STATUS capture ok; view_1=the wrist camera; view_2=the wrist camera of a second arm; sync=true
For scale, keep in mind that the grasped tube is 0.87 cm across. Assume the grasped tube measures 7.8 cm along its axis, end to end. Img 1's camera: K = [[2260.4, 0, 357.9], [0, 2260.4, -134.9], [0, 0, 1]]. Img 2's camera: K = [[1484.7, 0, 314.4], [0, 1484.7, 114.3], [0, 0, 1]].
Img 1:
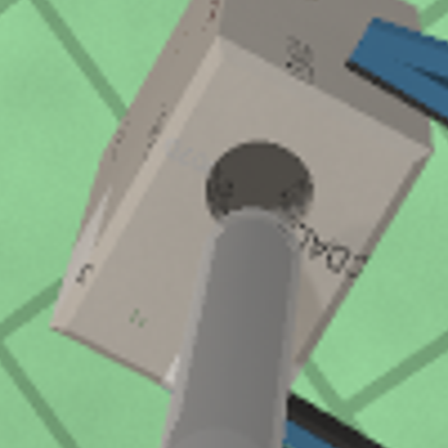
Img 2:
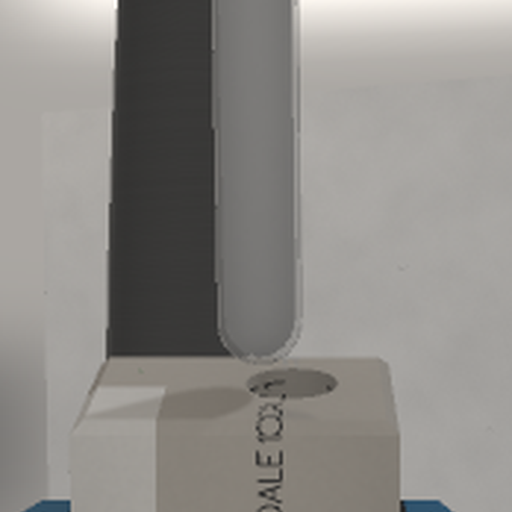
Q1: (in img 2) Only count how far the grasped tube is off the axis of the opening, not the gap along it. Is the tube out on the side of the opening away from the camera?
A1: No

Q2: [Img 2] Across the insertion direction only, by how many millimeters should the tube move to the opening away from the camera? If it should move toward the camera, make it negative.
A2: +1.3 mm

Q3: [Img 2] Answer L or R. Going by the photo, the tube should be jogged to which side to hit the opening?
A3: R

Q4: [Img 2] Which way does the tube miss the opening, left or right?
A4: left
